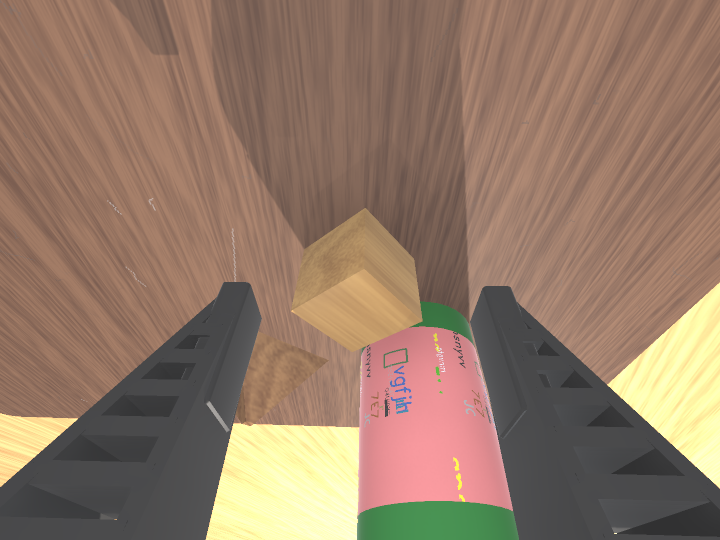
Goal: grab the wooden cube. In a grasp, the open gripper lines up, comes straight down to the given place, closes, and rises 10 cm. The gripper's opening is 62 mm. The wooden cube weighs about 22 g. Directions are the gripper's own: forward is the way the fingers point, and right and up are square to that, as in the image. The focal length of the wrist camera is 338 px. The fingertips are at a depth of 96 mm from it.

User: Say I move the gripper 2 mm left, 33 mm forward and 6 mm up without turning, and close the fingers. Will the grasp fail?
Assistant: Yes.

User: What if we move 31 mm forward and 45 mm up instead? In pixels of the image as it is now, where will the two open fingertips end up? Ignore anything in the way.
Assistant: [248, 98] and [489, 99]

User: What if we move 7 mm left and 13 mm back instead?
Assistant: [218, 340] and [460, 345]

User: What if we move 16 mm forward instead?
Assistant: [269, 262] and [464, 265]

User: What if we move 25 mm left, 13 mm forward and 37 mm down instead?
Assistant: [221, 335] and [380, 338]
